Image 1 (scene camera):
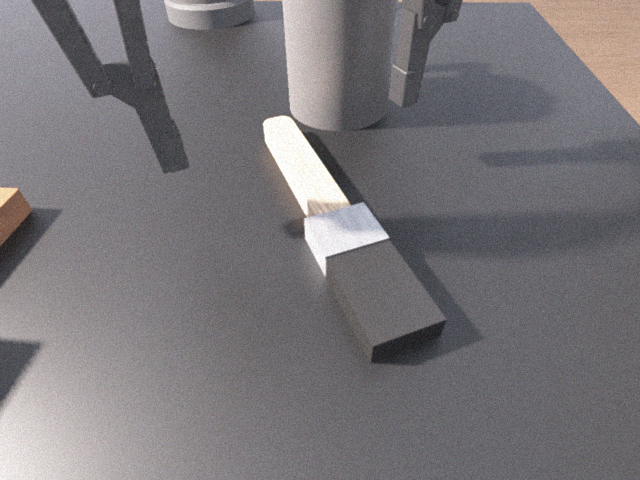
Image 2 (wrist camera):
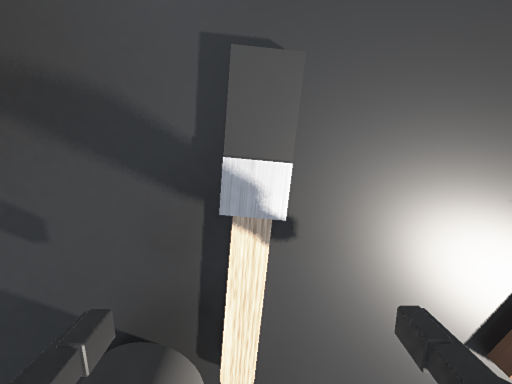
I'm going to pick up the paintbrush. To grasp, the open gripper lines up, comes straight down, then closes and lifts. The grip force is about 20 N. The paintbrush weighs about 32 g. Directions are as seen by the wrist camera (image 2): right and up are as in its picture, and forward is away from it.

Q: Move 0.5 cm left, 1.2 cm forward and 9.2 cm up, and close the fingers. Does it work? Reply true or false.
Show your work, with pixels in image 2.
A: Open fingertips: [117, 96] and [369, 95]
Their height above the table: 0.7 cm
Way in: clear.
The fingers overlap it by 0.5 cm from their tips.
Width at the pads: 2.9 cm
Once gripped, the pads press on it head-on.
Weight: about 32 g
Center of mass: [252, 220], 5.7 cm horizontally from the middle of where it's gripped
The pads can hold that.
Answer: true
